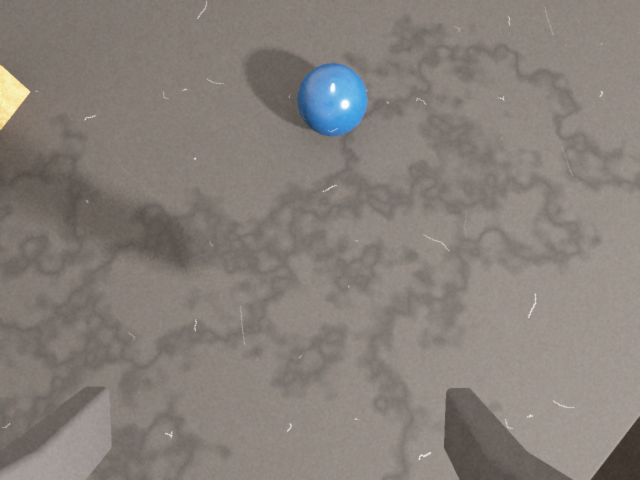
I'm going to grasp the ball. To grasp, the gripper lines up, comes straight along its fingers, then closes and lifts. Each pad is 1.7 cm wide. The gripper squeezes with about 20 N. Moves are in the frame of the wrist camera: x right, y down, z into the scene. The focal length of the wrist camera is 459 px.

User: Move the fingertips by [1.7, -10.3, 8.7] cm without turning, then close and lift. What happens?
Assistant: It's held firmly, and lifts cleanly.

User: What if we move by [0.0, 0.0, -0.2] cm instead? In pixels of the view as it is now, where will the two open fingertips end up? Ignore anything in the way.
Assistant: [106, 422] and [447, 423]

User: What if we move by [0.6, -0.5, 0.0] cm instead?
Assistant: [136, 400] and [470, 402]

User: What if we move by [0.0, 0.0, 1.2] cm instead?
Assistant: [130, 402] and [433, 403]
